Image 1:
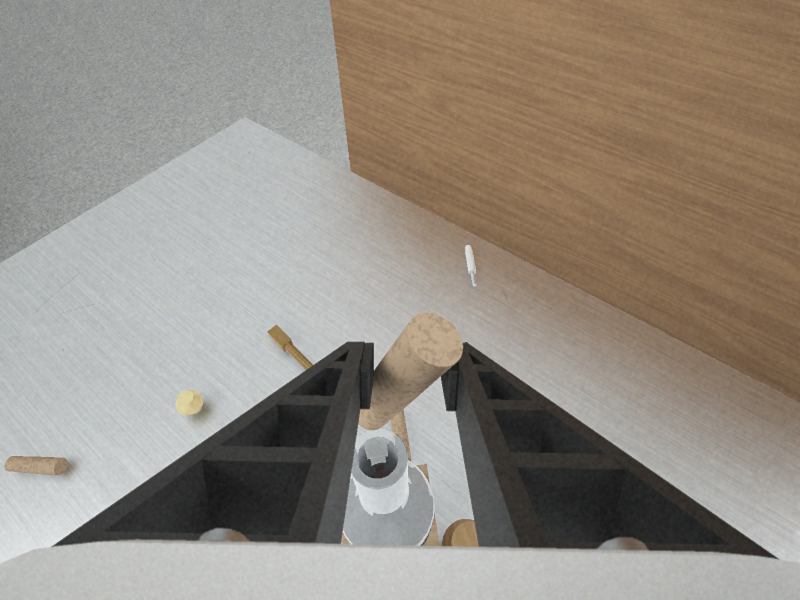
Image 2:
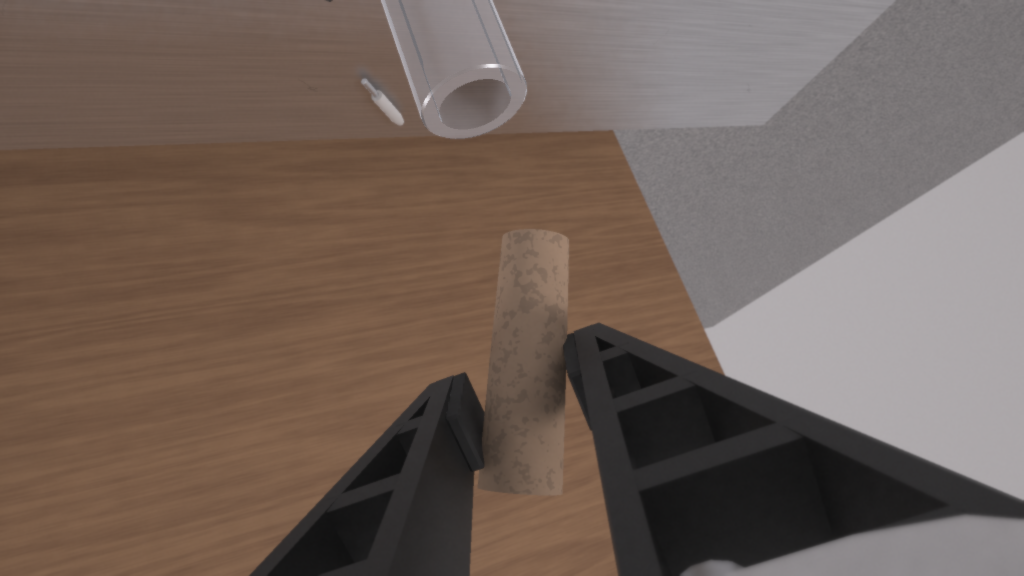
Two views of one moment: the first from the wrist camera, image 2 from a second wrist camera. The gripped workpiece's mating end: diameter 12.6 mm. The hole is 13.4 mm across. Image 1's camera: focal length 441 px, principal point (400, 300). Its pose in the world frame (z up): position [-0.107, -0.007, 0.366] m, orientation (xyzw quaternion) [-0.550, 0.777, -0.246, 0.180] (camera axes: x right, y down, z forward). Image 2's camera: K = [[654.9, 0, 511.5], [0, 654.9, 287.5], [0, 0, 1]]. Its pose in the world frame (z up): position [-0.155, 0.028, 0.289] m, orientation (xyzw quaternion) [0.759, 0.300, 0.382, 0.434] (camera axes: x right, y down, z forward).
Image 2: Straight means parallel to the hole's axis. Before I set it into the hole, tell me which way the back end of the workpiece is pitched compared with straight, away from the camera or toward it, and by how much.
Away from the camera by 4°

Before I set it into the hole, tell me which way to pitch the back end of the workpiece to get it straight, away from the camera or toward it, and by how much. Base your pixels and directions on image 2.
Toward the camera by 4°

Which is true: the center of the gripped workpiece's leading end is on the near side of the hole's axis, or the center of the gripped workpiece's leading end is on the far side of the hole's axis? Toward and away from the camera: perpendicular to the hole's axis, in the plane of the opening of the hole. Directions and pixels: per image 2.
far side

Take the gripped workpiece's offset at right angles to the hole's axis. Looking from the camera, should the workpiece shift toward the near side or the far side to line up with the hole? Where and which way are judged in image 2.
Near side
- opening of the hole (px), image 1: (377, 457)
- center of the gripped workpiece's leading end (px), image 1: (370, 410)
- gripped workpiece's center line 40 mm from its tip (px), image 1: (432, 341)
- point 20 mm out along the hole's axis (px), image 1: (374, 436)
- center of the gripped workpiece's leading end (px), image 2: (535, 239)
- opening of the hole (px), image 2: (475, 105)
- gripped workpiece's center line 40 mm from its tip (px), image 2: (520, 482)
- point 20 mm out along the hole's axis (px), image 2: (511, 201)
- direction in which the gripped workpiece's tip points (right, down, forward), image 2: [0.07, -0.97, 0.22]
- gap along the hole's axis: 25.7 mm
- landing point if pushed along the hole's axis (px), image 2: (489, 119)
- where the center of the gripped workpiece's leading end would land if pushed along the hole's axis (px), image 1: (375, 439)
